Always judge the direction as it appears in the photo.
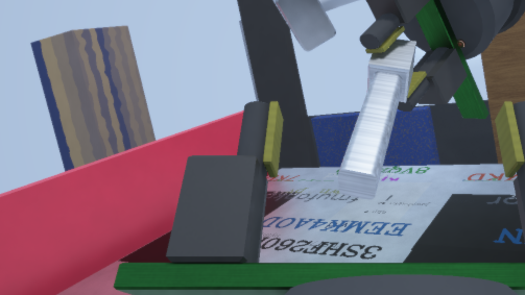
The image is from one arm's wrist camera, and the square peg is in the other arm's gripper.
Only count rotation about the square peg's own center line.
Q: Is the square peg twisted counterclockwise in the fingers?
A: No
